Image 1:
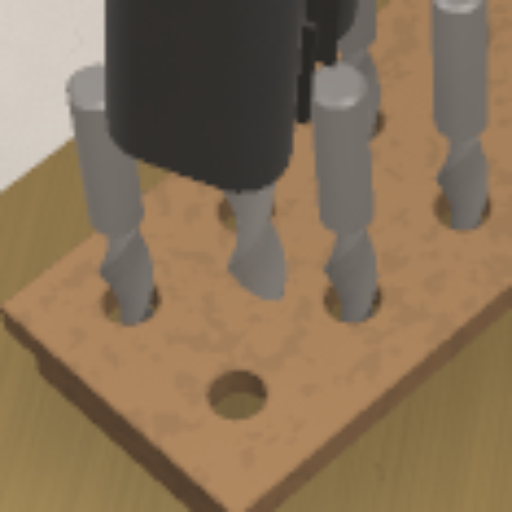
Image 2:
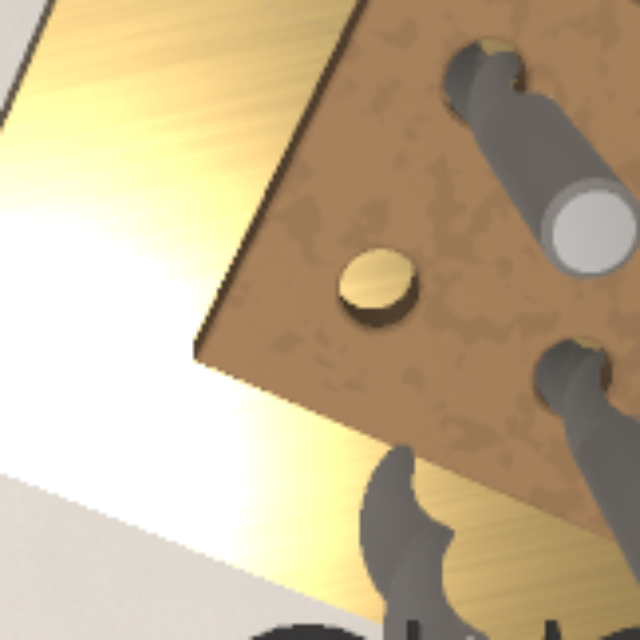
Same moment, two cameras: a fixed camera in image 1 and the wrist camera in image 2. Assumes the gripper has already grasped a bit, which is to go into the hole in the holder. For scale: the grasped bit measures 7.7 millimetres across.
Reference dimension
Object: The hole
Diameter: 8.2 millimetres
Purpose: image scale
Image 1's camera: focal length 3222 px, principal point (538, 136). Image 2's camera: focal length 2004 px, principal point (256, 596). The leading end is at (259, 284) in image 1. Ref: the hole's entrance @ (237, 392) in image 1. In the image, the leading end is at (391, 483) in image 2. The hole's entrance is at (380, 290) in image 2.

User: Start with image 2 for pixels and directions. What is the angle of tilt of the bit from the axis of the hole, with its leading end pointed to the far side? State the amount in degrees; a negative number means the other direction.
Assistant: 1
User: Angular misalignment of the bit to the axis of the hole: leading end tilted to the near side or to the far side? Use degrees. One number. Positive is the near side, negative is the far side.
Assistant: -1
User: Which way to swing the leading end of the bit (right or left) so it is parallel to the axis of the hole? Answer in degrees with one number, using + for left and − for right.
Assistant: 0
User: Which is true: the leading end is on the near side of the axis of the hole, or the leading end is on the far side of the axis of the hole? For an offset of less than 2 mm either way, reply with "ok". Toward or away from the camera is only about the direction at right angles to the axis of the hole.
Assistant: Far side
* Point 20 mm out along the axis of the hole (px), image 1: (227, 313)
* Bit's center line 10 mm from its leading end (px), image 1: (252, 241)
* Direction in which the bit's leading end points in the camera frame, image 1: [0.01, 0.60, 0.80]
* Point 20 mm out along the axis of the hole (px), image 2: (404, 358)
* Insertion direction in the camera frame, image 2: [-0.06, -0.45, 0.89]
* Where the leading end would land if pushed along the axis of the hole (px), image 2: (353, 353)
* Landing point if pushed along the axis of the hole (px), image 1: (273, 420)
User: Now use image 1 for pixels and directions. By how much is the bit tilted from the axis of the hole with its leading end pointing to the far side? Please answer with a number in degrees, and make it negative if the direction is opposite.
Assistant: 0
